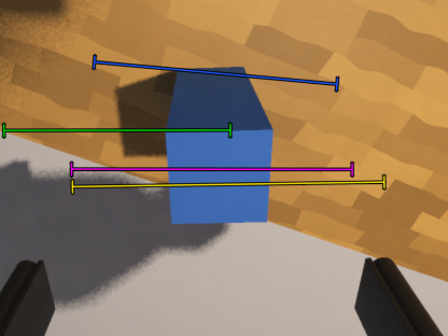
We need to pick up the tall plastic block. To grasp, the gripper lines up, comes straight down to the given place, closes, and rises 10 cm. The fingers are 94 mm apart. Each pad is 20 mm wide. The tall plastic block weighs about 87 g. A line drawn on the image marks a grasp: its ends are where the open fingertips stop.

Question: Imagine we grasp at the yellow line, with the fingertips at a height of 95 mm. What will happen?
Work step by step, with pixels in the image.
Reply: Open fingertips: [72, 186] and [384, 182]
Way in: clear.
Between the pads: nothing. They close 9 mm short of it.
Answer: The fingers miss it, and close on air.
